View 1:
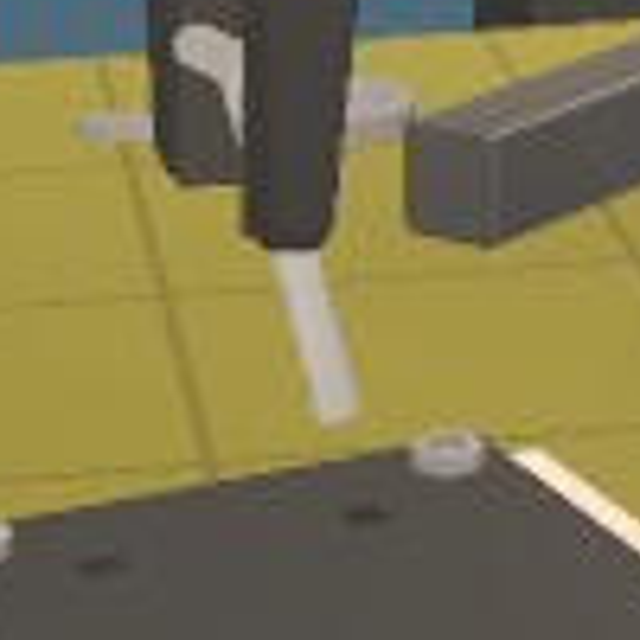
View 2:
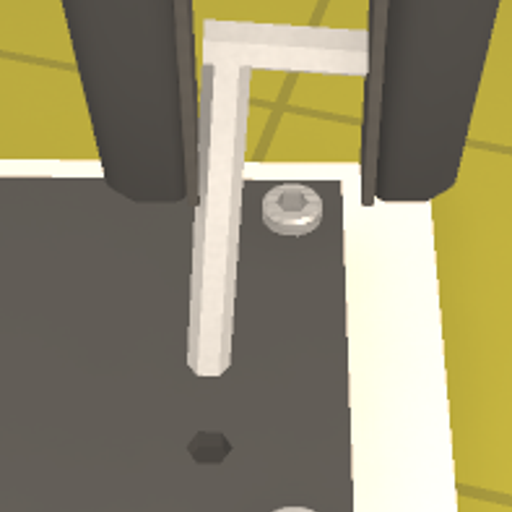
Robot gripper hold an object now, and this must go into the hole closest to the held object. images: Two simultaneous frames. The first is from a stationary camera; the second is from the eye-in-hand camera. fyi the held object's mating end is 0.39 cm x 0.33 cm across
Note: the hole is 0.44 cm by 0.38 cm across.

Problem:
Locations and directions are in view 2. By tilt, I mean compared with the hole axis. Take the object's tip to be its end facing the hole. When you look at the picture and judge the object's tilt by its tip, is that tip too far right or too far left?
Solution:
The tip is too far left.
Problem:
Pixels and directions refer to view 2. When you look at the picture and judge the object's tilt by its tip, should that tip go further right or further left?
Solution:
The tip should go further right.
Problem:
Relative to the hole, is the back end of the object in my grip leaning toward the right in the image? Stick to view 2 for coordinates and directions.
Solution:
Yes
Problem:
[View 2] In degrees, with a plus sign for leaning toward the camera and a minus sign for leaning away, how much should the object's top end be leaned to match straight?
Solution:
+11.9°
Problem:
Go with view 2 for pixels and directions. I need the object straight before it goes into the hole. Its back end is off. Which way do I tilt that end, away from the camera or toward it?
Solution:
Toward the camera.
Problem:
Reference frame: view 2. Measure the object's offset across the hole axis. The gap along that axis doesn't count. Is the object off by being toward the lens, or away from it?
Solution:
Away from the lens, 2.2 mm.
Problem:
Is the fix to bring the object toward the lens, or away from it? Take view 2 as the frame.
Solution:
Toward the lens, 2.2 mm.
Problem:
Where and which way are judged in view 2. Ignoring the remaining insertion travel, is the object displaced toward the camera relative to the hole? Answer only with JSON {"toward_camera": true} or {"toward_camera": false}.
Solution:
{"toward_camera": false}
